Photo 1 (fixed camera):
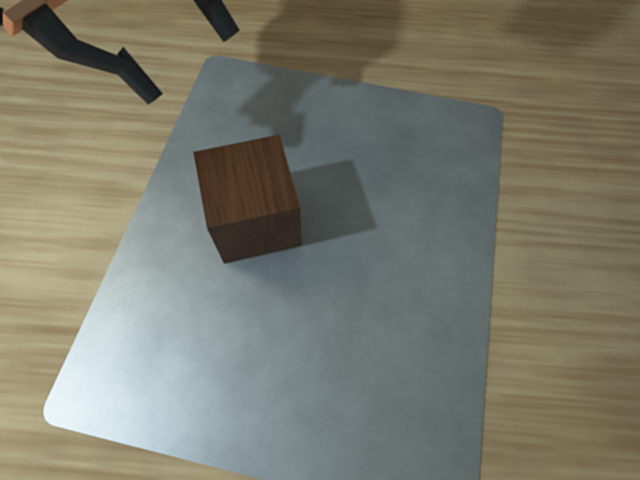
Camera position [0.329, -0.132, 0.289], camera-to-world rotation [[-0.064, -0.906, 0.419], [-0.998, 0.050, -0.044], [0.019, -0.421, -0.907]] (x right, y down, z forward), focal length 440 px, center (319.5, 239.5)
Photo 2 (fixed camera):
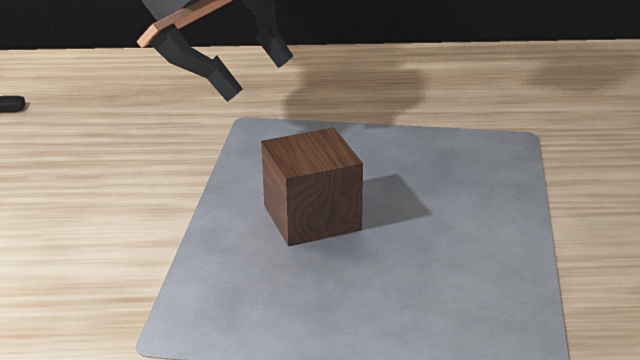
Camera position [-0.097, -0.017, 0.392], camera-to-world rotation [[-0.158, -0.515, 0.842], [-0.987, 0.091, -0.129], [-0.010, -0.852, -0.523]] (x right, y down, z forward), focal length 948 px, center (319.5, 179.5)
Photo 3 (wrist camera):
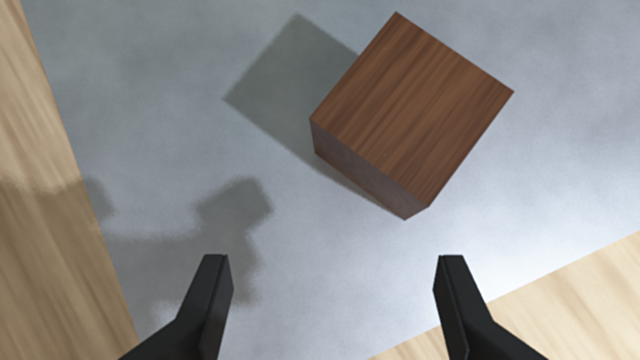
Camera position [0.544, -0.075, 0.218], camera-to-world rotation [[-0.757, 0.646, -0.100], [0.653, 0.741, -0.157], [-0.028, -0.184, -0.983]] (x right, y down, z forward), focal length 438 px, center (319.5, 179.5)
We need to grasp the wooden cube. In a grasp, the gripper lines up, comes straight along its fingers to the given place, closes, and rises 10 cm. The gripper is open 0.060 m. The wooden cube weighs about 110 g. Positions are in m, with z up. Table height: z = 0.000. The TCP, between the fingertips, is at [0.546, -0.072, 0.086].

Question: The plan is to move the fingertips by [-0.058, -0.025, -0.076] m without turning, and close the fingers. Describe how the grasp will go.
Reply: A finger hits the wooden cube on the way in.
